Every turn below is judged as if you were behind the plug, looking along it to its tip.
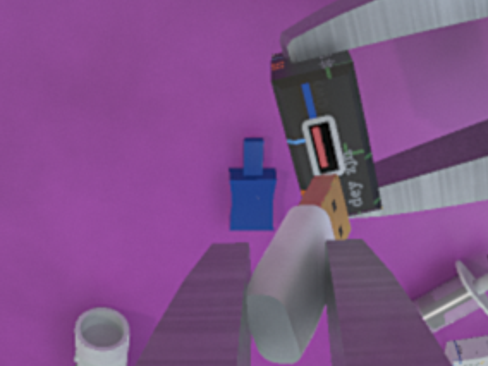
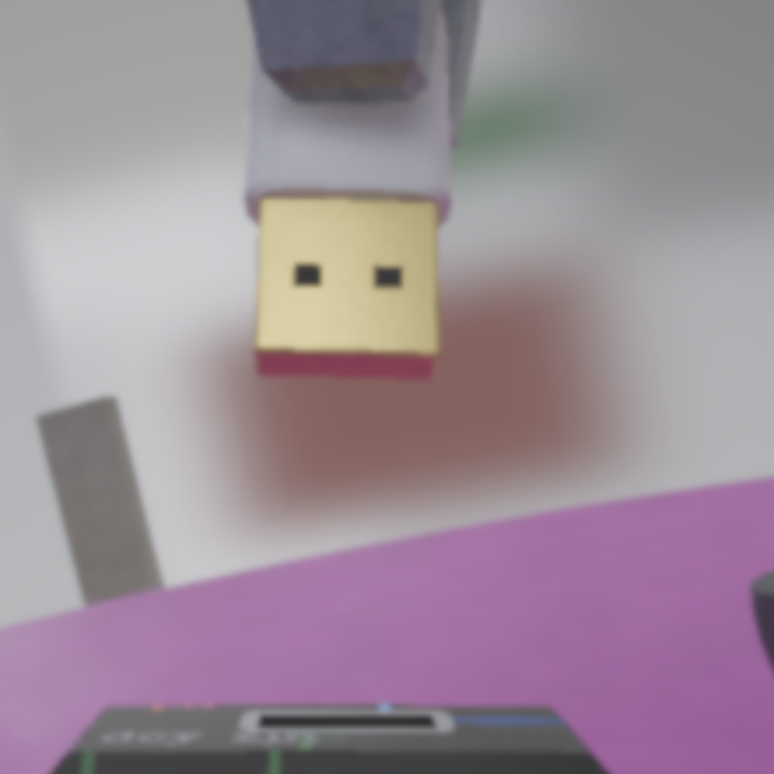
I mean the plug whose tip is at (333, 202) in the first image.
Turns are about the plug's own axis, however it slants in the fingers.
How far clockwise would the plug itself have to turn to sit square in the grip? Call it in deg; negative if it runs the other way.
14
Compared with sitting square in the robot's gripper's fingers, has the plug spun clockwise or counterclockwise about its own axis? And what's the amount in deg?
14° counterclockwise
